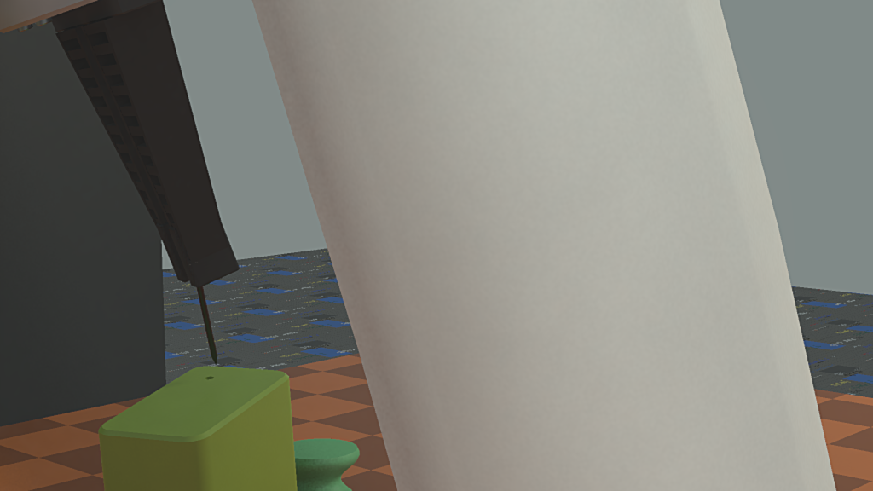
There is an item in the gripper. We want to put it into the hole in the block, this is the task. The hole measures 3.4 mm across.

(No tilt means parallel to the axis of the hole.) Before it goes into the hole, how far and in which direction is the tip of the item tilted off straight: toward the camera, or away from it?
16.1° away from the camera
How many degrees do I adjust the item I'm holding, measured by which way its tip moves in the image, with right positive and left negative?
-6.0°
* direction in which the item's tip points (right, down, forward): [0.10, 0.86, 0.50]
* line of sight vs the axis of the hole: 72.5 degrees
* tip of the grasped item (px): (216, 364)
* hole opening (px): (209, 378)
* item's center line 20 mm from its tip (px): (205, 316)
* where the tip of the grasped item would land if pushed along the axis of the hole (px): (217, 377)
